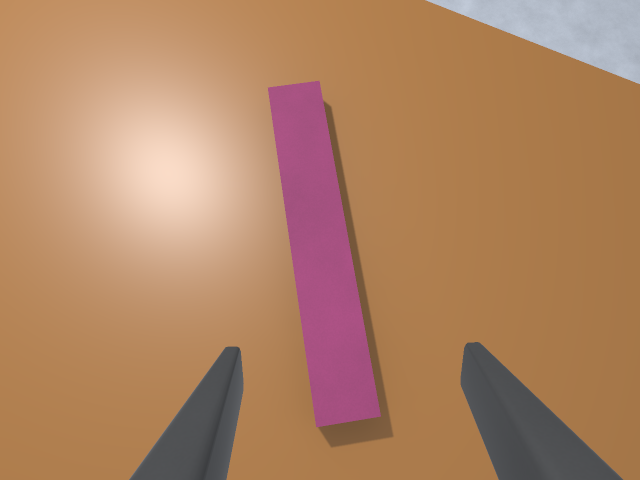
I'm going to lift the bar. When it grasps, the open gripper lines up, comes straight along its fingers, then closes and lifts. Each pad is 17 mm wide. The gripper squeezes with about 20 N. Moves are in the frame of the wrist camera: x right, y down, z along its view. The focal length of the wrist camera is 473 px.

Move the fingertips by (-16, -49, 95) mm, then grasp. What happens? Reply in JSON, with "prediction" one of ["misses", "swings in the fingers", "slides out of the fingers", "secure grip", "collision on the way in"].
{"prediction": "secure grip"}

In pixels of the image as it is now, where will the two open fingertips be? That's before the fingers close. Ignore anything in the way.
(242, 221) and (376, 219)

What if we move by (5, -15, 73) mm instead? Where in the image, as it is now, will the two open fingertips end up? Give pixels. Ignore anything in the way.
(278, 292) and (425, 289)

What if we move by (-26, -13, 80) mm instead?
(214, 296) and (357, 293)

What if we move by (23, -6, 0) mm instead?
(314, 349) and (534, 345)

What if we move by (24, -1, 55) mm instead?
(319, 331) and (479, 328)
